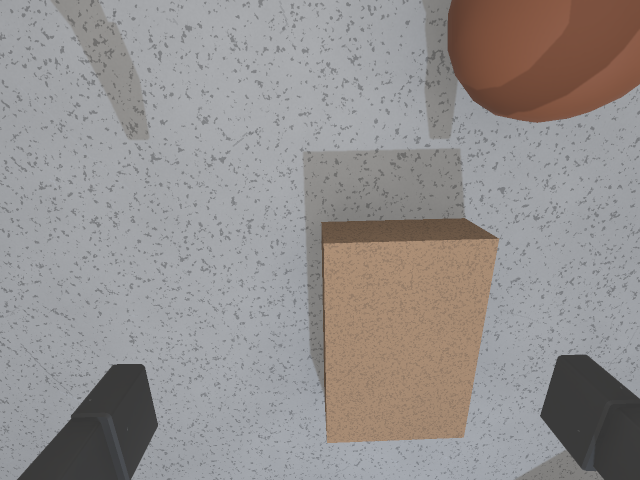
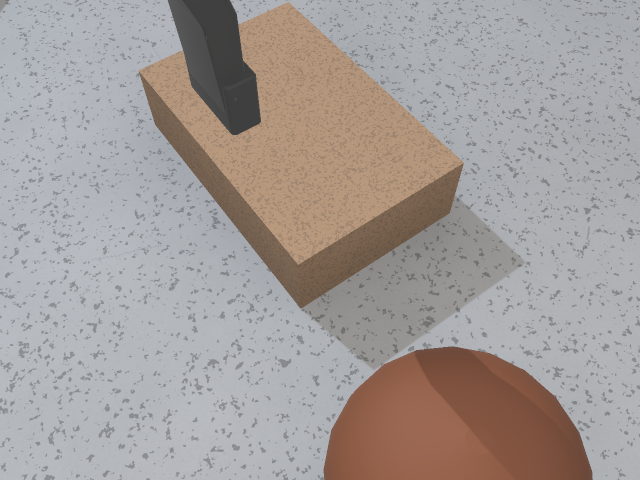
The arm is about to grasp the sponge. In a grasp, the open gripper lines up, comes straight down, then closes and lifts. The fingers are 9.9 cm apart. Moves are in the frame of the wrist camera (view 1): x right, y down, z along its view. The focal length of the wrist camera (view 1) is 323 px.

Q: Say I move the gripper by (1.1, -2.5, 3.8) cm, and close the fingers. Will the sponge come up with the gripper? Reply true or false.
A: true

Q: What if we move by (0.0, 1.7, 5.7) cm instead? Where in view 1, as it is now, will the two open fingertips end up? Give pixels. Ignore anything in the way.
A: (222, 370) and (453, 365)

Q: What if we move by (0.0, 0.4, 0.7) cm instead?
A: (166, 398) and (529, 390)

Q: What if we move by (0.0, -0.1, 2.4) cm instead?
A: (192, 354) and (495, 348)

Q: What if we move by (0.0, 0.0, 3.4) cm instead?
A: (202, 349) and (480, 343)

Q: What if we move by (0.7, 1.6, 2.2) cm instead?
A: (212, 413) and (520, 405)

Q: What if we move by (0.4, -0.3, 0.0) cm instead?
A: (170, 382) and (563, 374)
